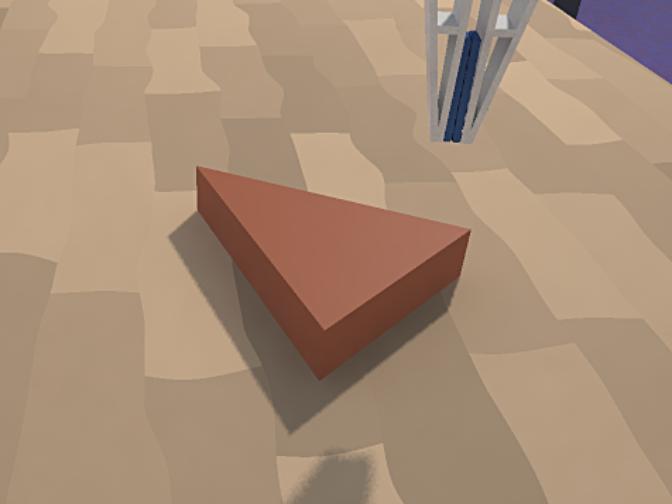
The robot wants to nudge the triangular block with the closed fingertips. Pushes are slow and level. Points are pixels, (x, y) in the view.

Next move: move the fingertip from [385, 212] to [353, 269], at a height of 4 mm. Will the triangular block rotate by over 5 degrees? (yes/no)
yes
